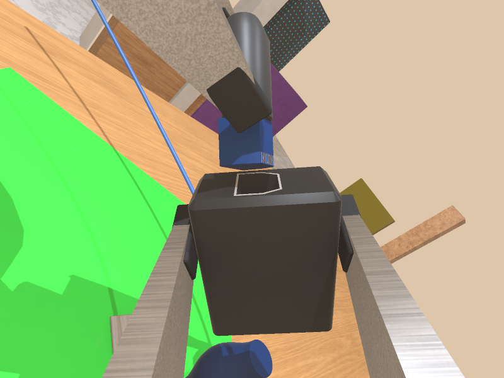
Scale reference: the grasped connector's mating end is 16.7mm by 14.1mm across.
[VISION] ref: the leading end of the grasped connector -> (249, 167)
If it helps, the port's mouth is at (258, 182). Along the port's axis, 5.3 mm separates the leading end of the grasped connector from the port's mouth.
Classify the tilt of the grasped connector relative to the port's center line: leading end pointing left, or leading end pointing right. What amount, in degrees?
left, 2°
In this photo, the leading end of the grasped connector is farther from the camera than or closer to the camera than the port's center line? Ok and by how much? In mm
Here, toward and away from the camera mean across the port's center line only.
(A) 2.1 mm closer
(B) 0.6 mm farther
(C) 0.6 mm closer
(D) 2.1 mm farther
D
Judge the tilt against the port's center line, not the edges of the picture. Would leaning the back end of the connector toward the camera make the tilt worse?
No
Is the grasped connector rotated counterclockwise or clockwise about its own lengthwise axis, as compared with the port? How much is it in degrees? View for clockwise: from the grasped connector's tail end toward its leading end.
clockwise, 23°
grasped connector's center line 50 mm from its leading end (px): (244, 28)
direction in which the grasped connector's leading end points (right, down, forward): [0.04, 1.00, -0.04]
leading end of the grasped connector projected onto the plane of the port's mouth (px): (250, 180)
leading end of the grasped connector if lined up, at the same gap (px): (257, 168)
